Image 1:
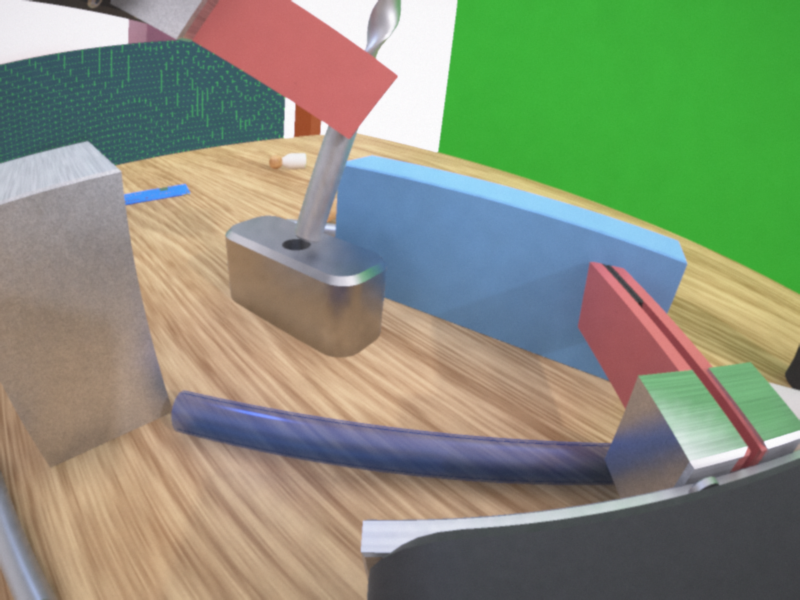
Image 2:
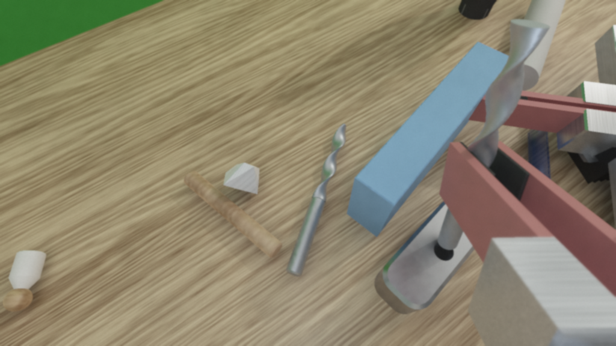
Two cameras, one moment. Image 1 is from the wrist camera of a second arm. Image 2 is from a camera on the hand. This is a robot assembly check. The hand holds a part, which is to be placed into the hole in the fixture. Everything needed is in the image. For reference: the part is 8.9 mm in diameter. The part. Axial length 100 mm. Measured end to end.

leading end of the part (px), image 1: (306, 238)
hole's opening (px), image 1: (296, 244)
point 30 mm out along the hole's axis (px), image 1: (297, 150)
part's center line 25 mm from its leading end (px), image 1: (331, 161)
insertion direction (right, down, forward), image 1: [-0.10, 0.86, 0.50]
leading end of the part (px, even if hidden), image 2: (447, 242)
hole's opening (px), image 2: (443, 250)
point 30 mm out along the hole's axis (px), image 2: (470, 231)
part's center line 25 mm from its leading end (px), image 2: (459, 210)
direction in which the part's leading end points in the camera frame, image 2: [0.11, 0.69, 0.71]
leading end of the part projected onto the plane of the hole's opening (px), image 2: (445, 244)
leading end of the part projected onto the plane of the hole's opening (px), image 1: (306, 246)
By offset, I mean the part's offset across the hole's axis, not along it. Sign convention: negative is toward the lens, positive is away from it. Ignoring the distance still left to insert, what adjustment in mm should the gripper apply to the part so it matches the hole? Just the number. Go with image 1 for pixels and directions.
1.3
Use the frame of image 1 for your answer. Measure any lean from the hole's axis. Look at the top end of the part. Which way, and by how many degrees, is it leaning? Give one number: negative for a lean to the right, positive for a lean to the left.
-16°
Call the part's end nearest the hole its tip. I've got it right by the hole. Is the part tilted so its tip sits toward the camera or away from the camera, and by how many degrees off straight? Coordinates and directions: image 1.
Tip toward the camera, 5°
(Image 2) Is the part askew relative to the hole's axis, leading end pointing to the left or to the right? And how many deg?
5° right
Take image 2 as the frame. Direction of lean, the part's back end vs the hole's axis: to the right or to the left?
left
